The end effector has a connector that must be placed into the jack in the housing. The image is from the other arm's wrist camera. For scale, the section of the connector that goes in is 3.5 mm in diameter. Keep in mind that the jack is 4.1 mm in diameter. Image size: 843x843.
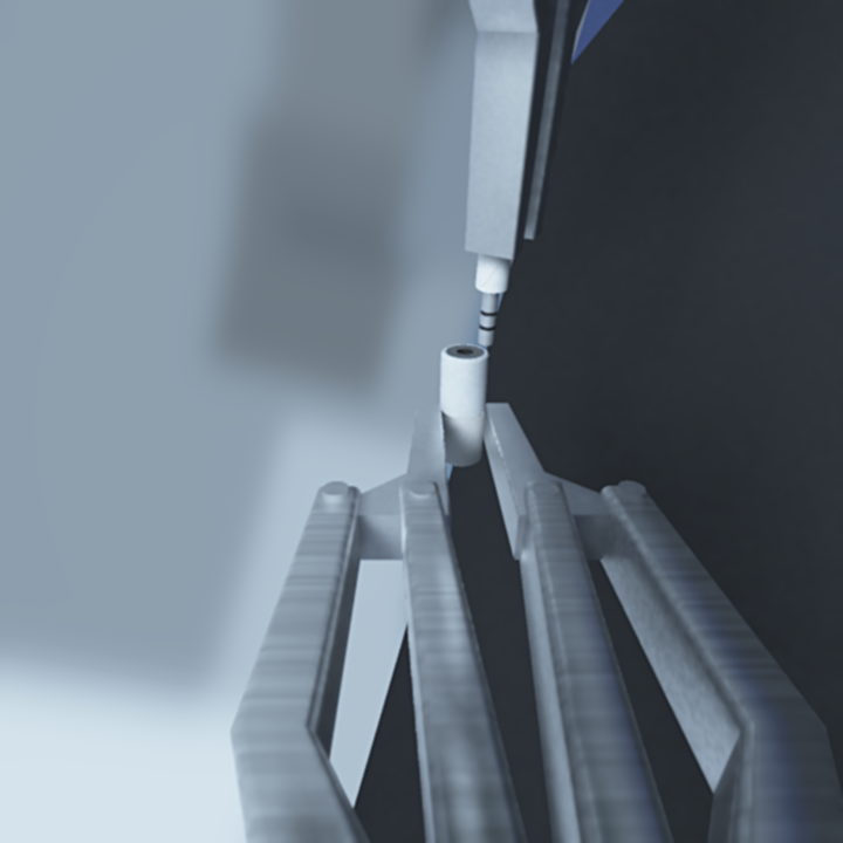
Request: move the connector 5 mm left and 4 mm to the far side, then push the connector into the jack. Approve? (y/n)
No. Swing the connector's back end 2° left and 10° to the far side, pivoting on its tip. Then make that move, and guide it straight in.
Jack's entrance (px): (465, 351)
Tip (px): (485, 343)
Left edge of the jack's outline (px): (456, 351)
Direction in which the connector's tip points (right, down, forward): [-0.02, 0.79, 0.62]
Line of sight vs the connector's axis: 61°
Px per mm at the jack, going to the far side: 1.5
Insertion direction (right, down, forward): [0.00, 0.88, 0.47]
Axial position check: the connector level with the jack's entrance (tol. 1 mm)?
No
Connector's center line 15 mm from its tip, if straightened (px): (489, 278)
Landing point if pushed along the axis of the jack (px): (484, 358)
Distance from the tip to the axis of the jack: 6 mm
